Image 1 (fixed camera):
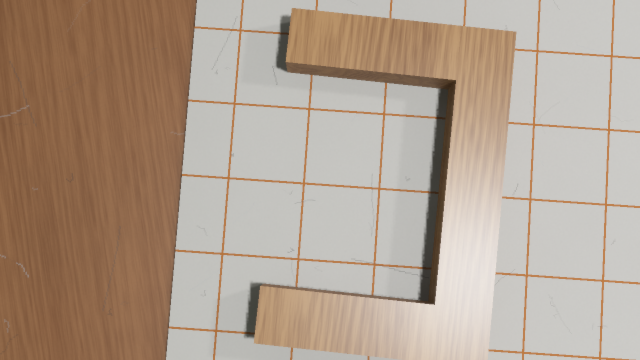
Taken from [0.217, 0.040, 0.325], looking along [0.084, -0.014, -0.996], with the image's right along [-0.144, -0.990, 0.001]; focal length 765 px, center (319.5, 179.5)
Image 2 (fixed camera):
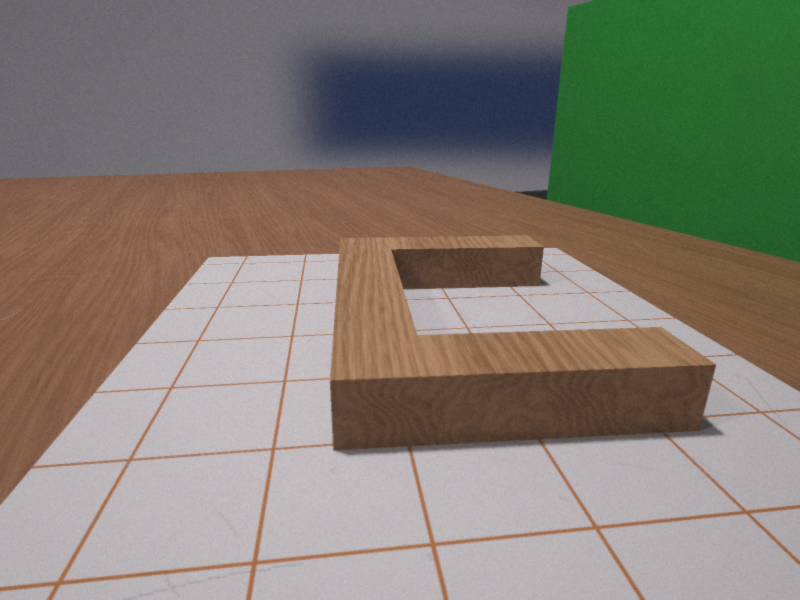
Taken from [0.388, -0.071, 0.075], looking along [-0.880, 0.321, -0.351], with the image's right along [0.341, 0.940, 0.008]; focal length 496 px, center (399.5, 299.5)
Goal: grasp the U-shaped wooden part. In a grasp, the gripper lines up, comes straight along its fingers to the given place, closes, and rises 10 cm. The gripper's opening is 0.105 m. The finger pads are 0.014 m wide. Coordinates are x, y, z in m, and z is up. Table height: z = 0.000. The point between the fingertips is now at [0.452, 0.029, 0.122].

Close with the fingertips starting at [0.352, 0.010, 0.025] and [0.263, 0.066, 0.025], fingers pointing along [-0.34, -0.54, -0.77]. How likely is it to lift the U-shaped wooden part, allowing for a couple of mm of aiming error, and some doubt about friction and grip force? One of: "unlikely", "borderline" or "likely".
unlikely
